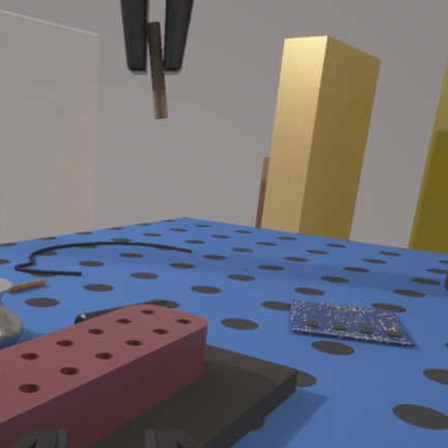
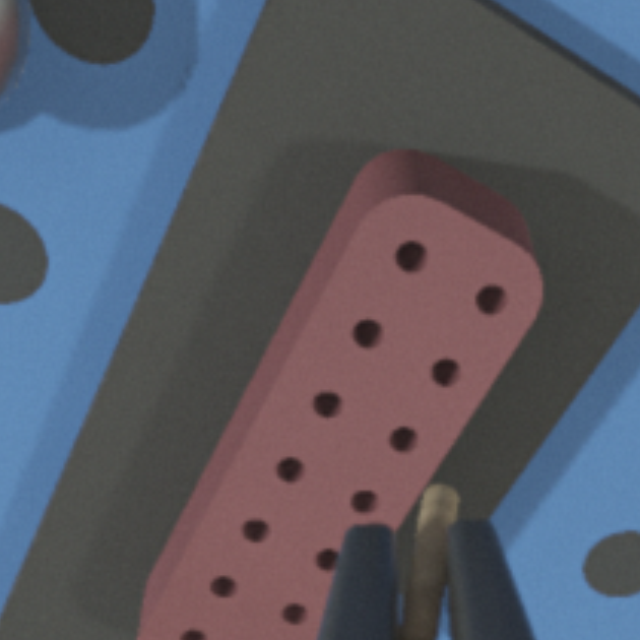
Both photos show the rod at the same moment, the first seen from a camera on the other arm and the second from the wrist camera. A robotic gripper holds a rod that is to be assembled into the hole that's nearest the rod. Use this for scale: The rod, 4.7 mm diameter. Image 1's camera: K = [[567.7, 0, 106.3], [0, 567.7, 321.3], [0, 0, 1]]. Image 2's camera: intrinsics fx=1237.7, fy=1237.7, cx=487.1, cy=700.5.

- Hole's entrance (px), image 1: [148, 312]
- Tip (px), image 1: [161, 118]
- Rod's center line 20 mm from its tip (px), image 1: [156, 59]
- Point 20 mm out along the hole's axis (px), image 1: [151, 264]
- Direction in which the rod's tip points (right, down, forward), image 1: [0.12, 0.95, 0.29]
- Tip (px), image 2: [441, 497]
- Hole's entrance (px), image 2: [411, 257]
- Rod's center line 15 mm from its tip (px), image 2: [429, 565]
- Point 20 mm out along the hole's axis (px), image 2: [417, 309]
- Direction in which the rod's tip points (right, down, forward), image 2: [0.07, -0.69, 0.72]
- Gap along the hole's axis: 74.4 mm
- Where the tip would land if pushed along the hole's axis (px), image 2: [412, 259]
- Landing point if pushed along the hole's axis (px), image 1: [148, 312]

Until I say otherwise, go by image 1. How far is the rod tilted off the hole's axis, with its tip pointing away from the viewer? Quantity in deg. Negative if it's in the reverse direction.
-1

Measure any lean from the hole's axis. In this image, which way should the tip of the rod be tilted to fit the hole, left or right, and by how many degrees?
Left, 9 degrees

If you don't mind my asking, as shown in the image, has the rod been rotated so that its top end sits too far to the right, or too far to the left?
Its top end sits 9° too far to the left.

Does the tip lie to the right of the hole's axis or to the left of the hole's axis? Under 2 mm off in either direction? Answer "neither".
neither

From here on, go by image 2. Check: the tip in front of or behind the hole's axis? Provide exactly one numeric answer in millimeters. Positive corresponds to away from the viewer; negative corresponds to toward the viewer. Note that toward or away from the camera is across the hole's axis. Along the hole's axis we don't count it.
0.4

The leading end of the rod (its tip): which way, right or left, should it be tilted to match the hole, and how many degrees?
Left, 9°
